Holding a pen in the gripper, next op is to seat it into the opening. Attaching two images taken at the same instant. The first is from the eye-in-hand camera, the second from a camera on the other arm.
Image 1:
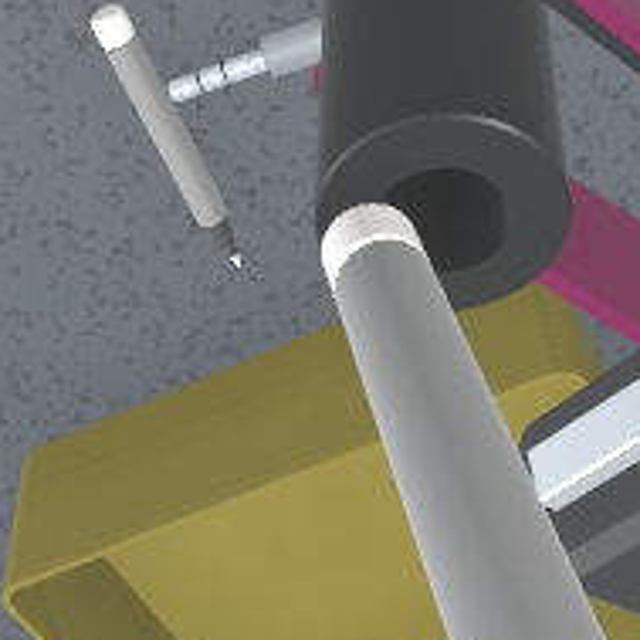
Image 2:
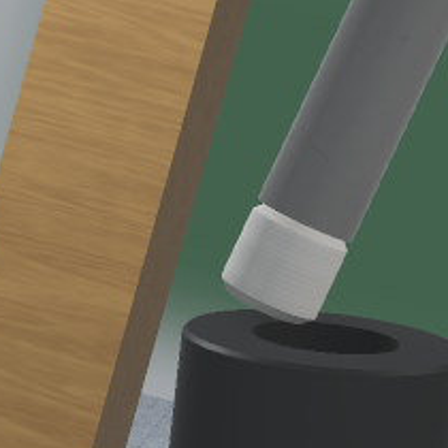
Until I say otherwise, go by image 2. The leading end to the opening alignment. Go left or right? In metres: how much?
right, 0.006 m
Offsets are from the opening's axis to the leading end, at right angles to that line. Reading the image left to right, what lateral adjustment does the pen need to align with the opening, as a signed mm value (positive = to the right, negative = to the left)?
+6 mm
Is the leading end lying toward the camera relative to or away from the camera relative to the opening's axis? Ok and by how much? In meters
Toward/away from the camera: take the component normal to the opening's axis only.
away, 0.005 m
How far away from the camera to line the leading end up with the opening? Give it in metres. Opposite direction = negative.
-0.005
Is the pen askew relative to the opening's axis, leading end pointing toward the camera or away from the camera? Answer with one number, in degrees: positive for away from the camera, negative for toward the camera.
-1.2
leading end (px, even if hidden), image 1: (367, 244)
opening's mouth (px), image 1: (442, 222)
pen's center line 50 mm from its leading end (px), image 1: (484, 535)
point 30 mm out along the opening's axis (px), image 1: (452, 444)
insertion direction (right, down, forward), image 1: [0.01, -0.78, 0.63]
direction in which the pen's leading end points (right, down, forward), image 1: [-0.17, -0.57, 0.81]
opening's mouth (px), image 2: (326, 337)
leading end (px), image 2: (264, 305)
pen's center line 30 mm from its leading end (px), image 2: (397, 24)
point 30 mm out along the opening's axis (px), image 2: (363, 16)
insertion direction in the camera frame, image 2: [-0.12, 0.99, 0.03]
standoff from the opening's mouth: 0.001 m
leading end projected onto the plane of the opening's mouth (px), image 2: (262, 320)
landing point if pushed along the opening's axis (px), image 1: (367, 235)
